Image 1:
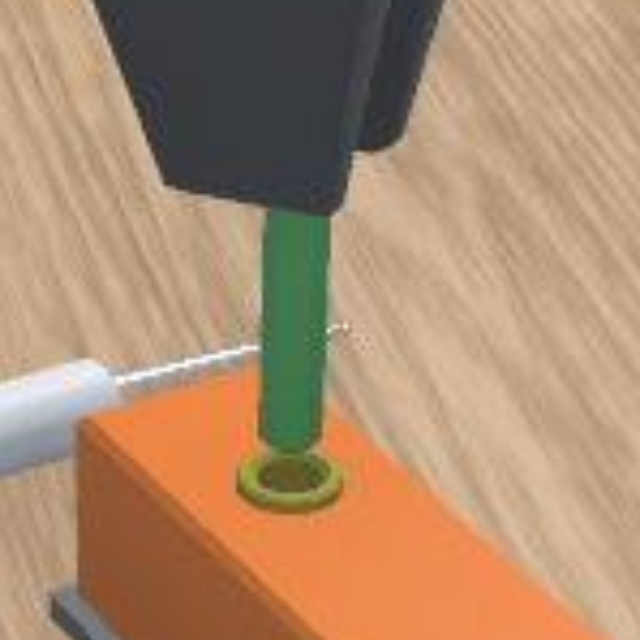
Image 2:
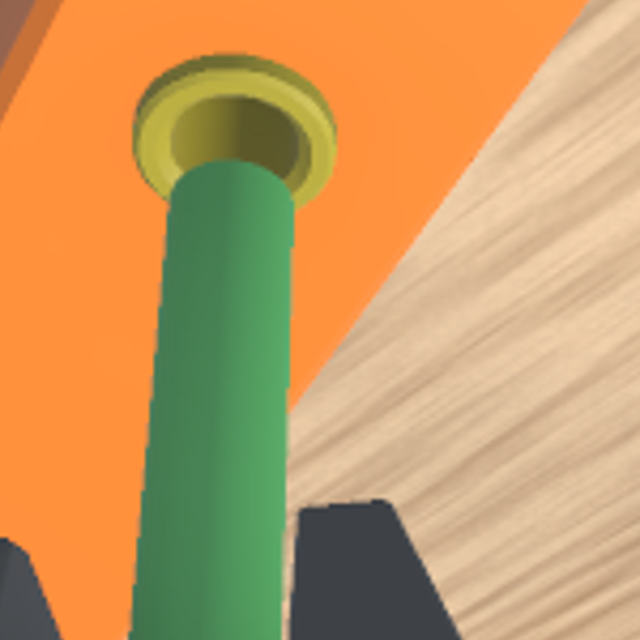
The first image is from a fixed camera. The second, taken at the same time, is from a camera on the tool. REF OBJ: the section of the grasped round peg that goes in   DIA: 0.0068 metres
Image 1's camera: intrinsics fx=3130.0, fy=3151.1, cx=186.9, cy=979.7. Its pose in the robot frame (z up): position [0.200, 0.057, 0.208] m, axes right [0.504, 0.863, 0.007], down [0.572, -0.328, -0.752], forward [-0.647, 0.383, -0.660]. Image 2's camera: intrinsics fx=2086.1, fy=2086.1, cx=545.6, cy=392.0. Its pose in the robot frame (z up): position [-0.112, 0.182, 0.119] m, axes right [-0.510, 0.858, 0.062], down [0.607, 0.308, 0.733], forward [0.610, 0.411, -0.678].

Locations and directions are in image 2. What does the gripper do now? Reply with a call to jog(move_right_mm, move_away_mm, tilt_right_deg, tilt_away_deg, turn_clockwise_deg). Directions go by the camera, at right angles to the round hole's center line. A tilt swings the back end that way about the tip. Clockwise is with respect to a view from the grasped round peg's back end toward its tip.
jog(0.0, 0.1, 0, 0, 0)
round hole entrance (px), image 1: [289, 471]
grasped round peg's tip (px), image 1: [290, 439]
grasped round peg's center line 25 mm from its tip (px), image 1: [297, 222]
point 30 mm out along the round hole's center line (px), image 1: [298, 212]
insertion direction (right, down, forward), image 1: [-0.01, 0.75, 0.66]
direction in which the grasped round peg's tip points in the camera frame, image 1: [-0.01, 0.75, 0.66]
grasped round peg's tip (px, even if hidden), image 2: [232, 198]
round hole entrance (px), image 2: [234, 154]
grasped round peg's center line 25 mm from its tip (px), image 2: [210, 557]
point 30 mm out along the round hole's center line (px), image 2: [208, 579]
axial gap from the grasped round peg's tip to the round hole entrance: 4 mm
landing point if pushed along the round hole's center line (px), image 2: [234, 152]
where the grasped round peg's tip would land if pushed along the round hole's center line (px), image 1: [289, 470]
